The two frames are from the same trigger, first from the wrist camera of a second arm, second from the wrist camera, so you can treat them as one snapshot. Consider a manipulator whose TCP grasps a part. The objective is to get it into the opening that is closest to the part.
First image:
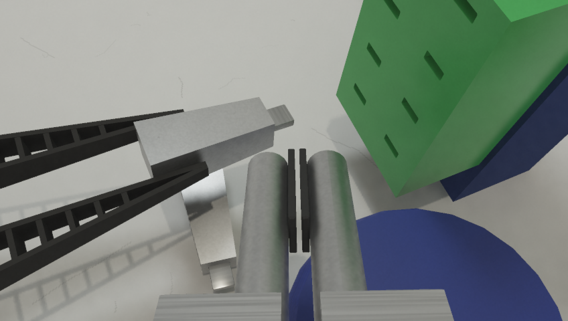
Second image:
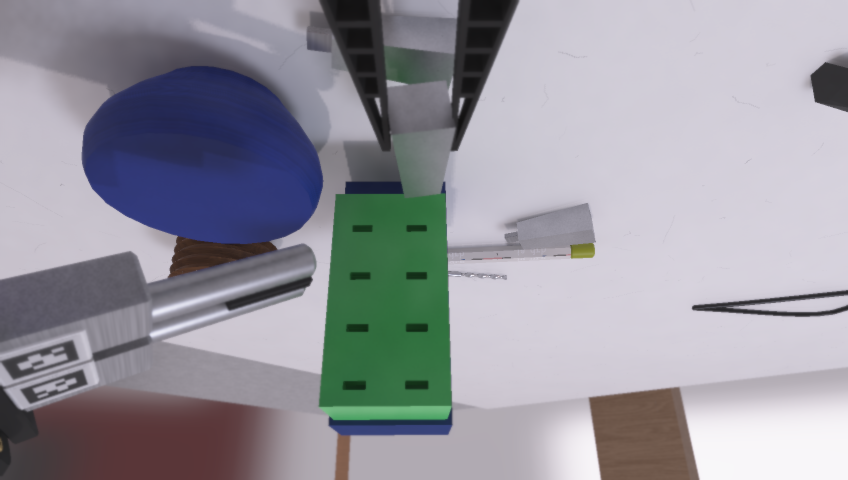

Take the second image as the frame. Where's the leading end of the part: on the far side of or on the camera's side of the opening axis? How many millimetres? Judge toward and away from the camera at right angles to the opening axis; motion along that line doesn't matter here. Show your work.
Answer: The second image: tip at (420, 193), opening at (416, 228)
The first image: tip at (289, 114), opening at (359, 94)
Let g be the gap along the axis, d the offset away from the second image's camera, and s the offset to the right in the second image
s ≈ 1.6 mm
In the second image it looks 12.6 mm out along the axis: 0.46 g + 0.89 d - 0.01 s = 12.6
In the first image it looks 24.0 mm out along the axis: 0.91 g + 0.37 d + 0.21 s = 24.0
Solving: g = 25.6 mm, d = 0.9 mm
=> 0.9 mm to the far side
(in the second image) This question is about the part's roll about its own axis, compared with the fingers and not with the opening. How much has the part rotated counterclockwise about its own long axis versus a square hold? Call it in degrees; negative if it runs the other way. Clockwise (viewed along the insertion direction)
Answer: +8
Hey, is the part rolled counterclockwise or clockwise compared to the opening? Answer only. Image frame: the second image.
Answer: Counterclockwise
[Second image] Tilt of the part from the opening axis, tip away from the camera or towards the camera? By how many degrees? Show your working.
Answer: If it were straight, the part would be seen about 31° from end-on
It's seen about 29° from end-on
Its rear end leans 31 - 29 = 2° towards the camera, so its tip points away from the camera
=> 2° away
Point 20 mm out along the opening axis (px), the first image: (307, 111)
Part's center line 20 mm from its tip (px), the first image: (233, 132)
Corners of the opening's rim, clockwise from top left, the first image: (355, 82), (366, 100), (364, 106), (353, 87)
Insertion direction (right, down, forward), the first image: [0.91, -0.33, 0.25]
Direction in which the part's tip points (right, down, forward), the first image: [0.90, -0.31, 0.29]
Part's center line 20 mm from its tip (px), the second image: (420, 163)
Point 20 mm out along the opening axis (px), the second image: (416, 203)
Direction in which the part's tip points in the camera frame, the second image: [0.00, 0.41, 0.91]
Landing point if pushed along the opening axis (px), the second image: (420, 226)
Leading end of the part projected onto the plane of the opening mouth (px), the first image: (357, 92)
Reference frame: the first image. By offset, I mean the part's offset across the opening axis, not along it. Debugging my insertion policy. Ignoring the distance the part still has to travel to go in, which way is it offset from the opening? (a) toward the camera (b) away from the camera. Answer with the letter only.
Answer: b
